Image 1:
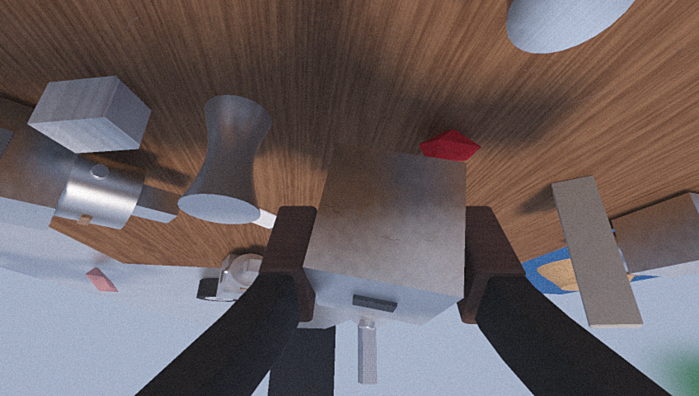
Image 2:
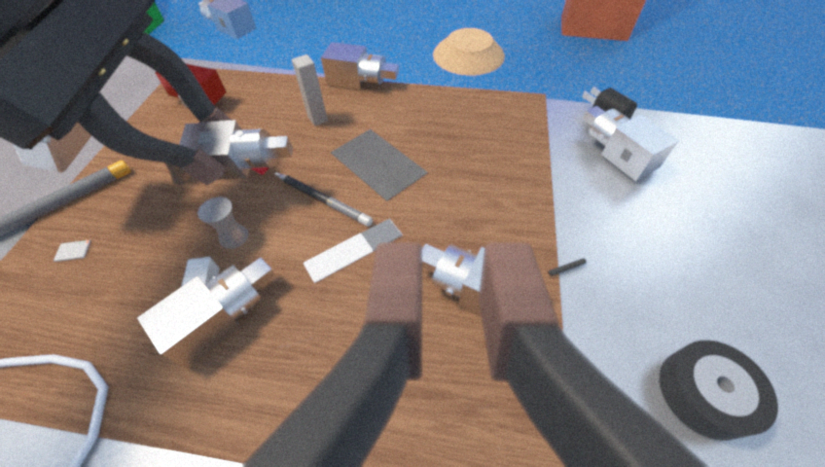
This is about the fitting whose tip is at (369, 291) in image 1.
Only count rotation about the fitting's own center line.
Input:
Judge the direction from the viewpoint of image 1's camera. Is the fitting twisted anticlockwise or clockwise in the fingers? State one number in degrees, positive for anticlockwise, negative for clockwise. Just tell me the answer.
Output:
-10
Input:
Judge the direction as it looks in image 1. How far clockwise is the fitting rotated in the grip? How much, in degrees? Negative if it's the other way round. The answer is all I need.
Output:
10
